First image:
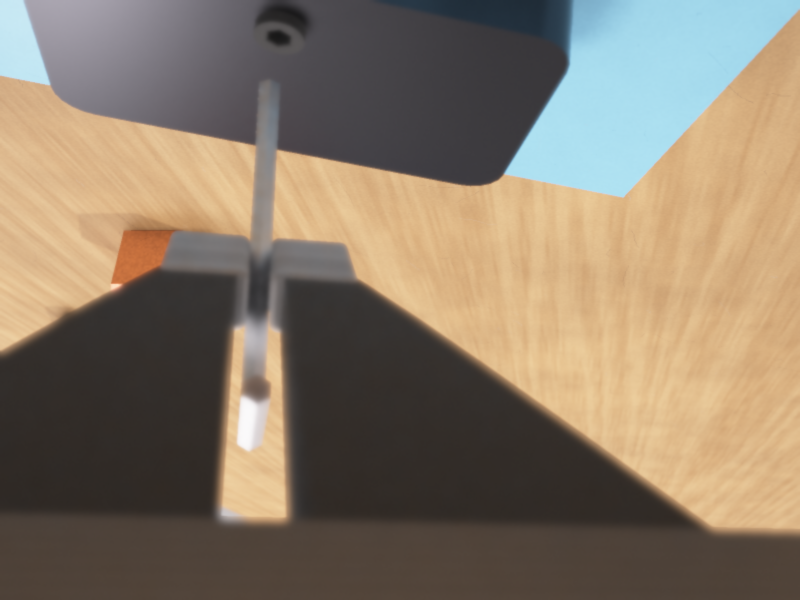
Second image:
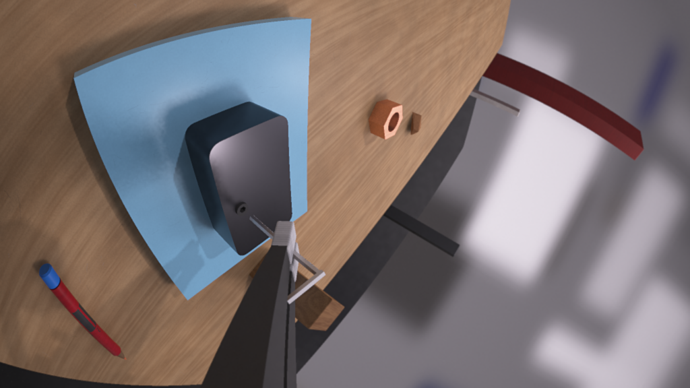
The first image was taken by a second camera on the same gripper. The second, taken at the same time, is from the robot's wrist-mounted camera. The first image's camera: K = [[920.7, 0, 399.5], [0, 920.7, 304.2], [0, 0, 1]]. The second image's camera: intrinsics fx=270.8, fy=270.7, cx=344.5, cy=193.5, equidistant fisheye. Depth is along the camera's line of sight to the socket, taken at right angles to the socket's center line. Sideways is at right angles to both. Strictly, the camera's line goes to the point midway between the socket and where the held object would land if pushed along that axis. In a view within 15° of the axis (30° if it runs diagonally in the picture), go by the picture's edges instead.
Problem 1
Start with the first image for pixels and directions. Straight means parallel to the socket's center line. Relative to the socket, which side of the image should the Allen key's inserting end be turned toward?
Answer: Right

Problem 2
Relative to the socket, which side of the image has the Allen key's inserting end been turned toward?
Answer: Left

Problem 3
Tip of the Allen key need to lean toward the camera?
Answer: Yes

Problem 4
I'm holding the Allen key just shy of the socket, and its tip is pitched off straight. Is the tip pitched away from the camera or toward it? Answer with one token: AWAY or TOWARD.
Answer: AWAY
